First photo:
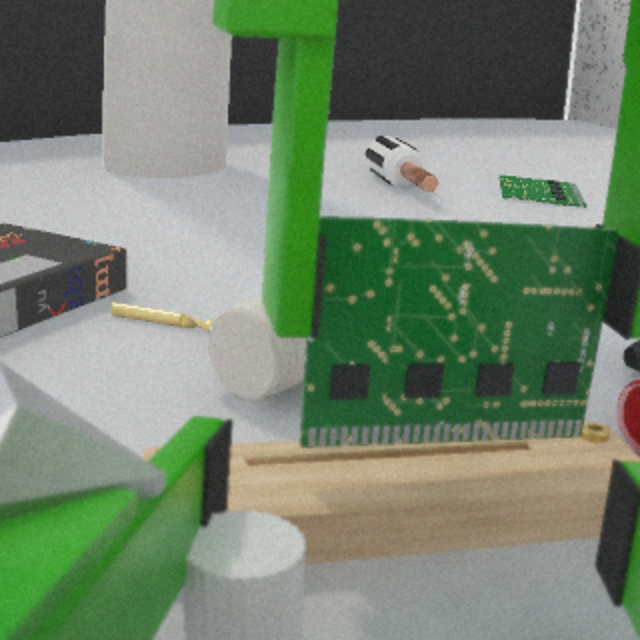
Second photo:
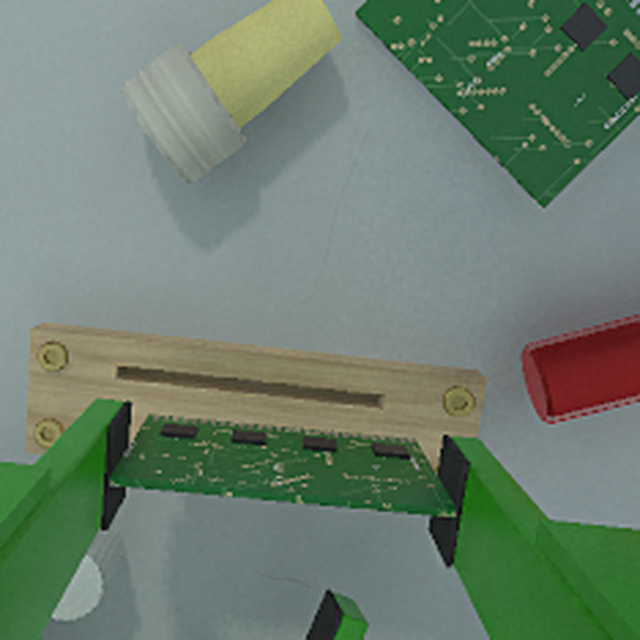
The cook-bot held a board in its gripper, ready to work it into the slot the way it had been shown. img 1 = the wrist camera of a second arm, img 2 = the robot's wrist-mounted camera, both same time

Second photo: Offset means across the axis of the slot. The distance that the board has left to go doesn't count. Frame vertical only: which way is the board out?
Toward the bottom

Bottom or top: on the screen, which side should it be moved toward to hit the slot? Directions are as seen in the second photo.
top

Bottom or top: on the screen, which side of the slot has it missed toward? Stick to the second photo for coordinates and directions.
bottom

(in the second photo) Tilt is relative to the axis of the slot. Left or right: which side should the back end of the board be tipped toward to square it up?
Left

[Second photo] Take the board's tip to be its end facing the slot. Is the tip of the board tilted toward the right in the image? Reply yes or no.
no

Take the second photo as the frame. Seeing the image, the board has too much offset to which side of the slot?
The right

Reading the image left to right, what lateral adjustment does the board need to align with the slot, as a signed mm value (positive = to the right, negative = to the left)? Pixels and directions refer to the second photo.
-7.3 mm

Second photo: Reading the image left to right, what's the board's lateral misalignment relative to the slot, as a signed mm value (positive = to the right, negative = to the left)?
+7.3 mm
